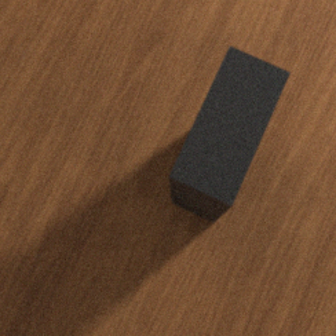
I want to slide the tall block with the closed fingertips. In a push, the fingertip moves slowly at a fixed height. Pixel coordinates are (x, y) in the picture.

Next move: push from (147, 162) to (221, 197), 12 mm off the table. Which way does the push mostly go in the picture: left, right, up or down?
right

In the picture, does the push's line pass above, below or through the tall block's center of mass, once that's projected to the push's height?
Below it

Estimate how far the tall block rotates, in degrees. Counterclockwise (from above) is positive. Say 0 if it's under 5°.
49
